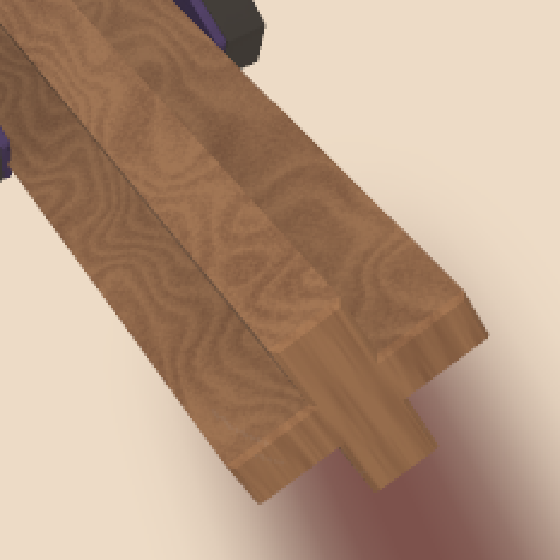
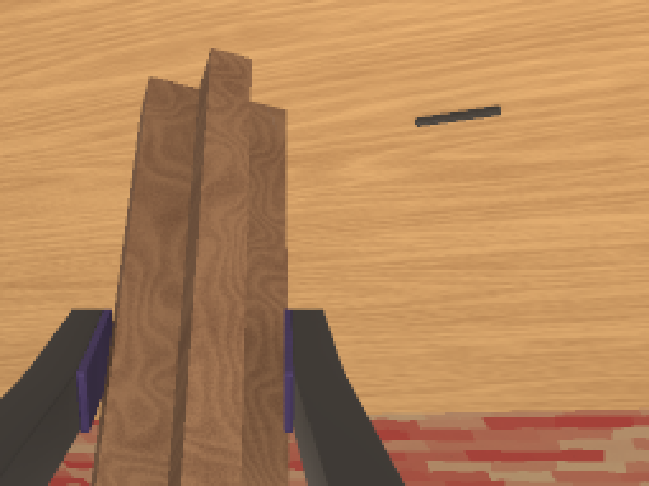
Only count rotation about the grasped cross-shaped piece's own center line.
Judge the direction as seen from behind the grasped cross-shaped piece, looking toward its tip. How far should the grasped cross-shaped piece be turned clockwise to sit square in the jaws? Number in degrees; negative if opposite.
-17.2
